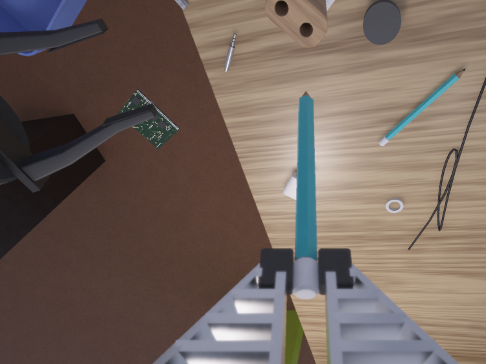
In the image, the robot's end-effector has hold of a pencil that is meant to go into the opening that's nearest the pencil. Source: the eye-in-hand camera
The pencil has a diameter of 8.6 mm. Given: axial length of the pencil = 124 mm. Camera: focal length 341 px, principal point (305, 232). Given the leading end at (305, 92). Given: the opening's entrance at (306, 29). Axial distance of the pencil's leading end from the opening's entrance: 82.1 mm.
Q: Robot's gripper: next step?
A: It's lined up and straight, so guide it straight in.

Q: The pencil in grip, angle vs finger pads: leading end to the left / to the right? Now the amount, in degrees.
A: 0.0°
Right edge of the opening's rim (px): (312, 29)
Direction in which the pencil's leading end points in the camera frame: [0.00, -0.78, 0.62]
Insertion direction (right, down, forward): [0.00, -0.78, 0.62]
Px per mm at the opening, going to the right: 1.4
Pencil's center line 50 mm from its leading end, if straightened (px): (305, 149)
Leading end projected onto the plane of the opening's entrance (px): (305, 30)
